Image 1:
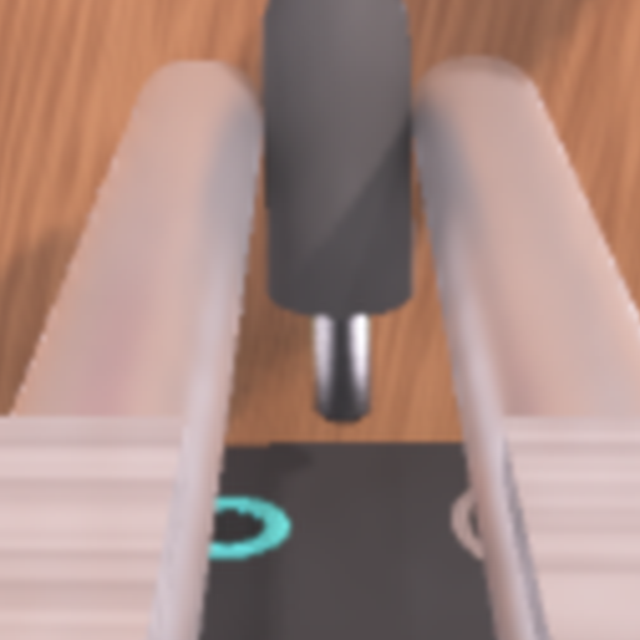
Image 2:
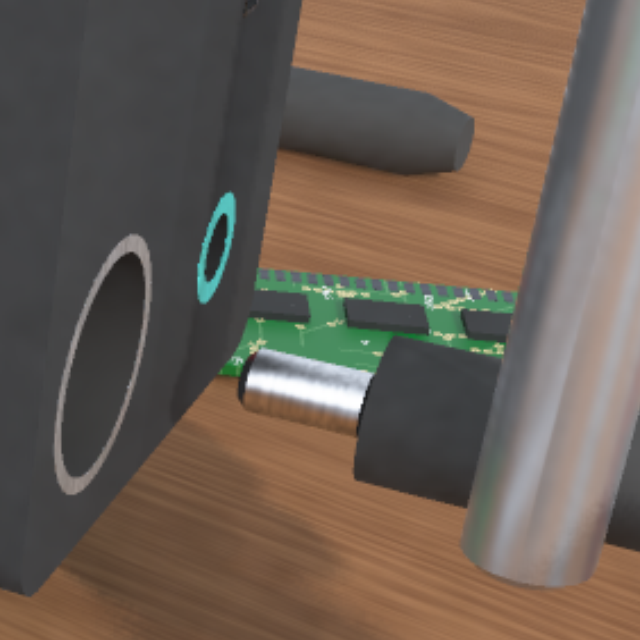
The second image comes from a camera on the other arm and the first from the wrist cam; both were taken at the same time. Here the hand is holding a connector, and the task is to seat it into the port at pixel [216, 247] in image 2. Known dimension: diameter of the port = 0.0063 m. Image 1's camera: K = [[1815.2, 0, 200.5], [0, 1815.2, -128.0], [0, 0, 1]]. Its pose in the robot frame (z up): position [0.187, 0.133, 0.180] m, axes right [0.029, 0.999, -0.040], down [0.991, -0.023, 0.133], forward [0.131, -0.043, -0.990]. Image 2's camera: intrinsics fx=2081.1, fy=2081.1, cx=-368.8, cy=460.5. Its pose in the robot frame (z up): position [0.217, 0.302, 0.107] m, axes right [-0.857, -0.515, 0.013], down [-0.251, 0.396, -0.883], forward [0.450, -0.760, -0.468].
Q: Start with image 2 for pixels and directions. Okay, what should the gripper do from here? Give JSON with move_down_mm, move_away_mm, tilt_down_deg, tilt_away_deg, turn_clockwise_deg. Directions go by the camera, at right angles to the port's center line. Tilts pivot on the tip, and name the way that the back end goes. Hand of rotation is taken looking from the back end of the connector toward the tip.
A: {"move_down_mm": -10.3, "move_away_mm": 6.3, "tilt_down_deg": 0, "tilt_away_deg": 0, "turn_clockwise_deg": 0}

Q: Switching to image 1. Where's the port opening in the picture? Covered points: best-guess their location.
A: (228, 526)

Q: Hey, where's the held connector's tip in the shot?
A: (342, 414)

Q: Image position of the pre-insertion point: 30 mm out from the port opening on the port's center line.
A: (218, 176)

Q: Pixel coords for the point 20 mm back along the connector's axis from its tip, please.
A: (338, 189)

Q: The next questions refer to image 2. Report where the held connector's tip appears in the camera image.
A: (244, 377)

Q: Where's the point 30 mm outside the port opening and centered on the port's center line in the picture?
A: (576, 323)

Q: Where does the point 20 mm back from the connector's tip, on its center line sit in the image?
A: (490, 435)

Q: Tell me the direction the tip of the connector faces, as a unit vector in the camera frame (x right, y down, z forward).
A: [-0.86, -0.25, 0.45]

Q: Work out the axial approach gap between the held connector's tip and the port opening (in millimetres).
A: 6.5

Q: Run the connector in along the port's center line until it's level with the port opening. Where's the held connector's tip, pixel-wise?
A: (169, 359)

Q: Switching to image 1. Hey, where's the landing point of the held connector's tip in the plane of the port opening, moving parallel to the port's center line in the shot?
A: (344, 486)
